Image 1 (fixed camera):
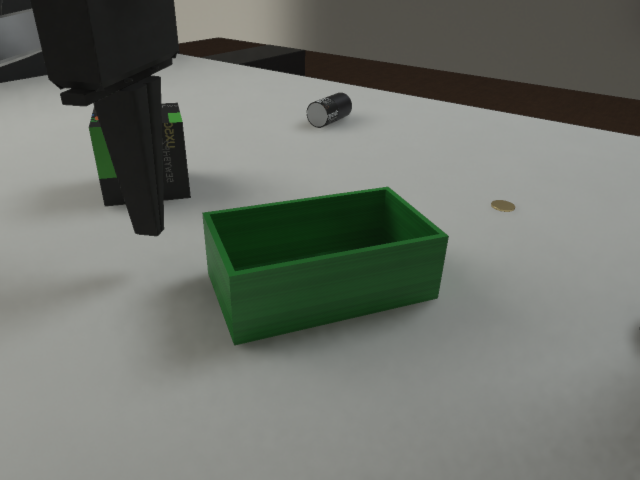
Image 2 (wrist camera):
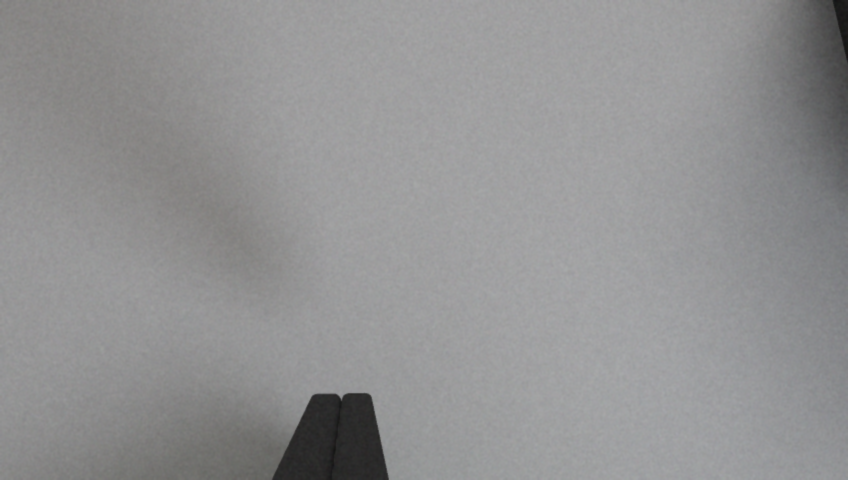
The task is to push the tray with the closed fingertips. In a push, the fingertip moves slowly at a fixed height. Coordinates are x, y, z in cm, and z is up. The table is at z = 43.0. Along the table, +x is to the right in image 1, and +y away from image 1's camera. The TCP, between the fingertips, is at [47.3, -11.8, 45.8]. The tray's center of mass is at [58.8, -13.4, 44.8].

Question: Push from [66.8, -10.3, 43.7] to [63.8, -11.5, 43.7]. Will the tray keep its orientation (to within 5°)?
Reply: Yes
